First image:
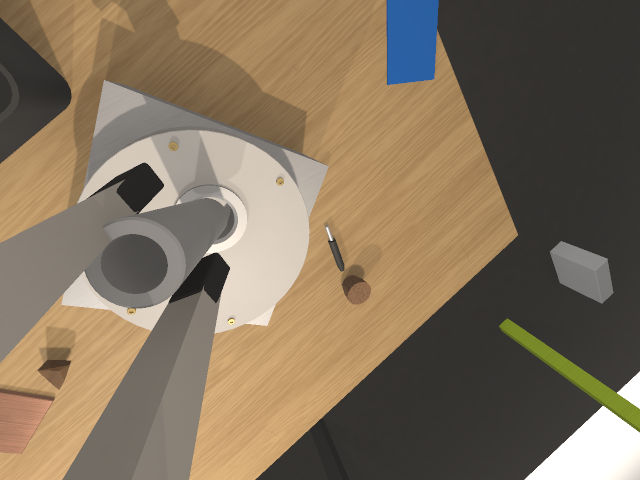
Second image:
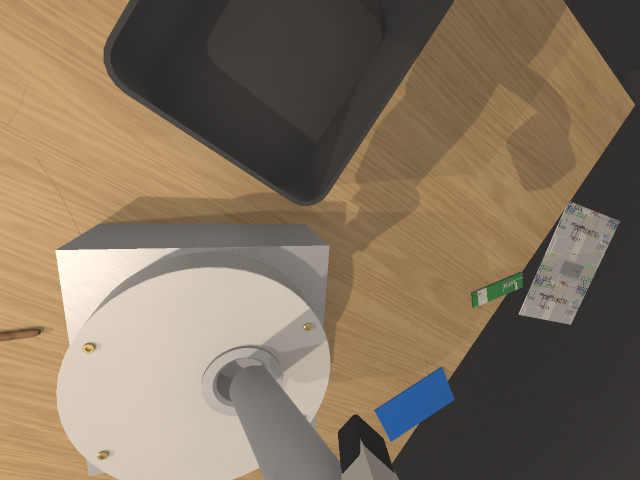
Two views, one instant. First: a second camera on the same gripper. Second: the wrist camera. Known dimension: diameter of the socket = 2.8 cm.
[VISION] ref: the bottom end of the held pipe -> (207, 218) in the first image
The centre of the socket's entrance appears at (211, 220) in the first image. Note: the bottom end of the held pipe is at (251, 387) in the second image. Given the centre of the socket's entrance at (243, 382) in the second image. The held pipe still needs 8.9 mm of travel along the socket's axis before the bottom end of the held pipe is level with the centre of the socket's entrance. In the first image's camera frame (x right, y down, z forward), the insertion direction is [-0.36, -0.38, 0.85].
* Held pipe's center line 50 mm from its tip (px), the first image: (188, 230)
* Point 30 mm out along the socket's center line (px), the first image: (215, 239)
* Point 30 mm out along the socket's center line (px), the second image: (247, 426)
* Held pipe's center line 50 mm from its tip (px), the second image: (284, 442)
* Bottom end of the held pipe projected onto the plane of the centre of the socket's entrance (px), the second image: (250, 376)
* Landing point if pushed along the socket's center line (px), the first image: (206, 213)
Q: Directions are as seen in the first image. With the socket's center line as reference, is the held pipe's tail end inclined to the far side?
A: No
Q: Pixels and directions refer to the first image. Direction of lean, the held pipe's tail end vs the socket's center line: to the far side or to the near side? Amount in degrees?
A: Near side, 14°
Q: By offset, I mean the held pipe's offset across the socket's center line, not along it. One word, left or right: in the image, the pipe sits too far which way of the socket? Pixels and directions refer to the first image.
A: left
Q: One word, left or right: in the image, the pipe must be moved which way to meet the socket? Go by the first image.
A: right
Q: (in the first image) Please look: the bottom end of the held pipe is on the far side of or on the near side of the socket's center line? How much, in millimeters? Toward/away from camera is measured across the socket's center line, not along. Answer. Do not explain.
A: Near side, 4.9 mm
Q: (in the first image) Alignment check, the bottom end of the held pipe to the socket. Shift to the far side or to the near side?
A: Far side
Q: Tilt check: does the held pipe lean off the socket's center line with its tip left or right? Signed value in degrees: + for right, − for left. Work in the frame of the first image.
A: 9
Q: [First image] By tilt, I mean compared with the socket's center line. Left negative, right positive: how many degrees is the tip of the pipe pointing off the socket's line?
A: 9°
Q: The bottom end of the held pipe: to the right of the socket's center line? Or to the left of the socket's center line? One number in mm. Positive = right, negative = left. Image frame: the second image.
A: 4.1
